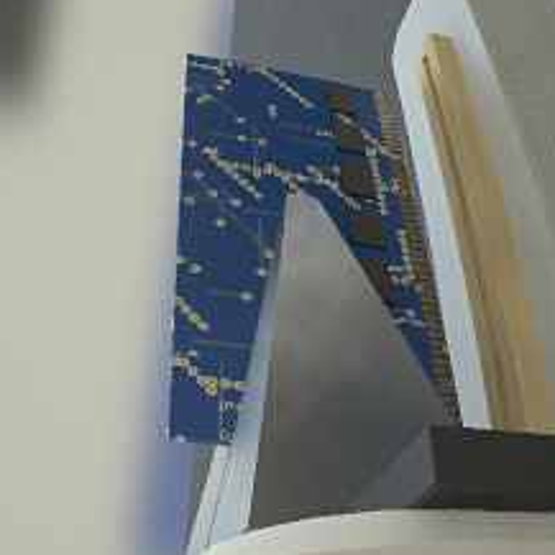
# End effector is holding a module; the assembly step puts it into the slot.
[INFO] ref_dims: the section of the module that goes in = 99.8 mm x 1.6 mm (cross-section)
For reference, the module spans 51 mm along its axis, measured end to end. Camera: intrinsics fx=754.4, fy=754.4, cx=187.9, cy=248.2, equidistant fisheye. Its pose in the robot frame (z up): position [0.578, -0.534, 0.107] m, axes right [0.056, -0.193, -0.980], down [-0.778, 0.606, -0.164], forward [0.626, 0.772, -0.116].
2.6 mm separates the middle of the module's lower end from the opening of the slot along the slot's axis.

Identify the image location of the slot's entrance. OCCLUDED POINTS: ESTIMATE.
(465, 214)
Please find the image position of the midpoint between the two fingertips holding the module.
(296, 205)
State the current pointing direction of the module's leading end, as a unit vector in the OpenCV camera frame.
[0.98, 0.15, 0.13]
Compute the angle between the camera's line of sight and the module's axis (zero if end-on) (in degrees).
65°
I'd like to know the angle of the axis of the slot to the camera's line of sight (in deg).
63°
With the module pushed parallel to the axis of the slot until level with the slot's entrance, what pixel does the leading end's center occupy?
(434, 244)
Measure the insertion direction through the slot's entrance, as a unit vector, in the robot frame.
[0.00, 0.00, -1.00]
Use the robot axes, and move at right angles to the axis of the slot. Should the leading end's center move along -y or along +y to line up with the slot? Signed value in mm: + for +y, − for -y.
-14
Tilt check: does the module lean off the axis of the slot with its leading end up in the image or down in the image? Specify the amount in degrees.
Up, 1°
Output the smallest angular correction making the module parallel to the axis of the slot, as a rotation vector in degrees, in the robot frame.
[0, 1, 0]
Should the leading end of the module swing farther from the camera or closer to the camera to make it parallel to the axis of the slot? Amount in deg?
Closer, 1°
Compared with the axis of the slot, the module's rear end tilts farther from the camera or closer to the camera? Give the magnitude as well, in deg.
Closer, 1°
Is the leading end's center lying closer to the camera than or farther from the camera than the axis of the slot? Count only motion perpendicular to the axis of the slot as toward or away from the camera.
Farther
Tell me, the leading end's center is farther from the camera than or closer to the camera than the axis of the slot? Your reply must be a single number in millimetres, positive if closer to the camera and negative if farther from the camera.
-12
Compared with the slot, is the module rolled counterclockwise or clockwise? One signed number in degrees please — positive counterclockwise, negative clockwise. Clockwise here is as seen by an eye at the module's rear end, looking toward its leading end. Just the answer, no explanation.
+3
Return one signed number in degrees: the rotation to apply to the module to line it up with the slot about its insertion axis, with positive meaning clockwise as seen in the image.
3
